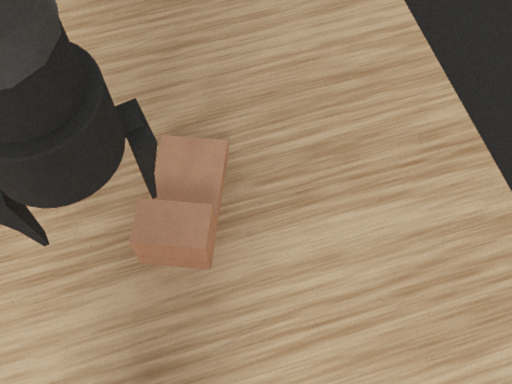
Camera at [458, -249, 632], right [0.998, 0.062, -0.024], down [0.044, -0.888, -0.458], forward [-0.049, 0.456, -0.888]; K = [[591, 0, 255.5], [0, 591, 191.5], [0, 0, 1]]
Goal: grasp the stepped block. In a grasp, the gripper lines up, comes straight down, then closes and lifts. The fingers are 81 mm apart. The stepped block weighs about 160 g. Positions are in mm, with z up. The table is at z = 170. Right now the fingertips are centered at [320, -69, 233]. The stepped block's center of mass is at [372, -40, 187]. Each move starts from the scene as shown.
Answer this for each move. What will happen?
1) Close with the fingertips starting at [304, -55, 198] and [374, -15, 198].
The fingers miss it, and close on air.
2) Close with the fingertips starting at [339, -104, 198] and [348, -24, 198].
It's held firmly, and lifts cleanly.
